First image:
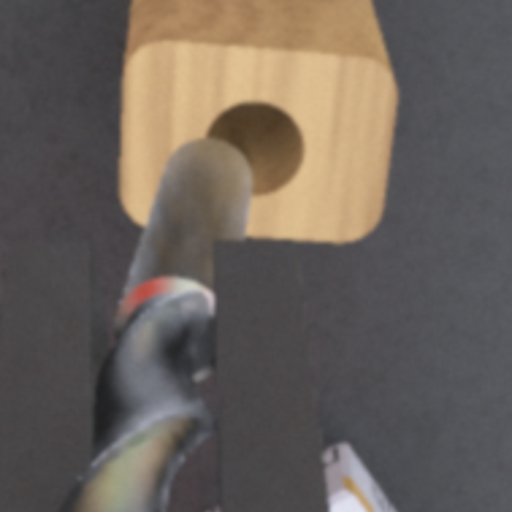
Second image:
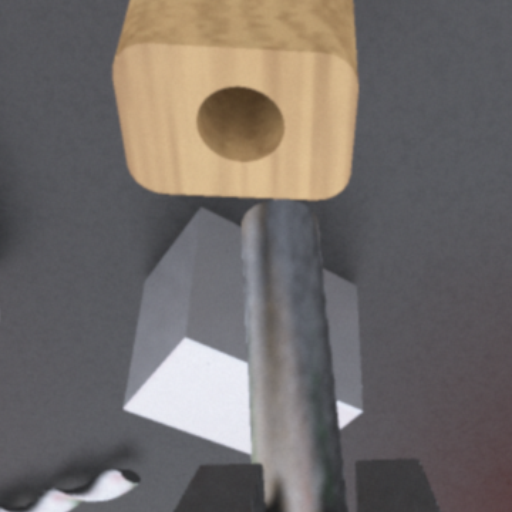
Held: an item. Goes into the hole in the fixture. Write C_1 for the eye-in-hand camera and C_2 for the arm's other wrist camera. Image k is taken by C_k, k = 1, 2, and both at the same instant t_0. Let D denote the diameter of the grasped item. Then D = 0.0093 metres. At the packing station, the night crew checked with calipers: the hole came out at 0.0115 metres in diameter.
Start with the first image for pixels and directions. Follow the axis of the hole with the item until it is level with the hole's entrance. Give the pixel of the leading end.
(207, 124)
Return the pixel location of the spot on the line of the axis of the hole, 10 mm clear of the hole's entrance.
(257, 185)
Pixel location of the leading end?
(208, 179)
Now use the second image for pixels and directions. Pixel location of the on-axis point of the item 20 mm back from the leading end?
(289, 357)
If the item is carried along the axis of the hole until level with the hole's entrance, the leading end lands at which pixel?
(282, 144)
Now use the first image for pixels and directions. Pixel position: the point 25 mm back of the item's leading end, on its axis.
(189, 261)
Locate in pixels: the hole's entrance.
(254, 149)
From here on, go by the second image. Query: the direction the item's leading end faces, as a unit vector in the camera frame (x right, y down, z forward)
[-0.10, -0.86, 0.51]
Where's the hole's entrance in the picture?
(240, 125)
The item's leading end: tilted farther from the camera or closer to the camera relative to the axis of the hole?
closer
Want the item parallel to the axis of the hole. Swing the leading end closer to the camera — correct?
no
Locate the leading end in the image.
(279, 220)
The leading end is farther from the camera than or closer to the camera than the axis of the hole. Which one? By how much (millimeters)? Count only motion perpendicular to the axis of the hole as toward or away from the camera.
2 mm farther
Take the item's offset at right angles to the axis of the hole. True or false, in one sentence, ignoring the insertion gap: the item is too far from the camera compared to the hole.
True, it is too far from the camera.
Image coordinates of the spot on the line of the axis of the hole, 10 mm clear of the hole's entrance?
(236, 174)
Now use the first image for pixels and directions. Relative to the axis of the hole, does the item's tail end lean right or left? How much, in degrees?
4 degrees left
